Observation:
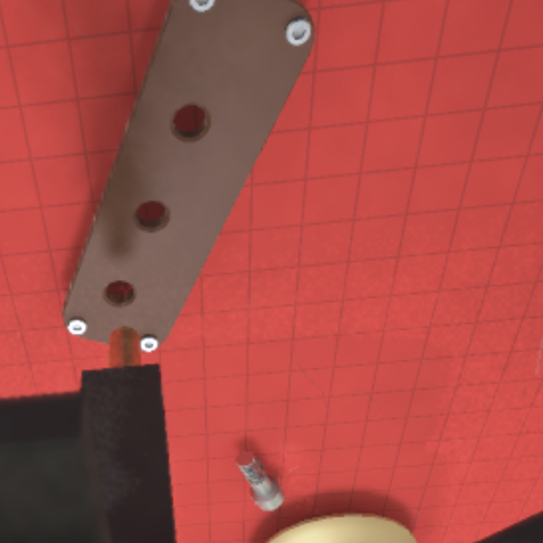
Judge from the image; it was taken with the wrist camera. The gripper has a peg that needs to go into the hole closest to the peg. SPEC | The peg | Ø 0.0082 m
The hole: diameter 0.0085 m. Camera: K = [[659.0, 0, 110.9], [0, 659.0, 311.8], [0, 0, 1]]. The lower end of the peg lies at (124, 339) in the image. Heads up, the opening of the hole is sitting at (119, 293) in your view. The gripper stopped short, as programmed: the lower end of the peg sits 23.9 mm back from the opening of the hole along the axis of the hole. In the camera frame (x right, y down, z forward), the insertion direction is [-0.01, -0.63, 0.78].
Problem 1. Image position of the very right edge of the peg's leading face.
(139, 339)
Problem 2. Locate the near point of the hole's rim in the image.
(118, 282)
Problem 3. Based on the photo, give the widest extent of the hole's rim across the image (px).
28 px
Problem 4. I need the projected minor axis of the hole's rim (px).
22 px
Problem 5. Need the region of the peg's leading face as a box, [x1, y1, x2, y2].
[109, 326, 139, 352]
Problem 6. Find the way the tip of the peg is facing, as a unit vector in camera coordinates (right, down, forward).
[0.01, -0.51, 0.86]
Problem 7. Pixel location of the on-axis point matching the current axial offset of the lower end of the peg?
(121, 347)
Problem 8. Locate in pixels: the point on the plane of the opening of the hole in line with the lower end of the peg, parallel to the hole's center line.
(122, 285)
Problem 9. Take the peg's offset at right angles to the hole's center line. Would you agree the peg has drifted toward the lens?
Yes
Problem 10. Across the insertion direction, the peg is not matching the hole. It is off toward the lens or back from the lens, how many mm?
Toward the lens, 3.0 mm.
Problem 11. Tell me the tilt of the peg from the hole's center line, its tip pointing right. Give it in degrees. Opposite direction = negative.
1
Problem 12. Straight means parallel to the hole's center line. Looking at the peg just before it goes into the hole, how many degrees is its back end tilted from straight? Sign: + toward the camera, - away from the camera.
+9°
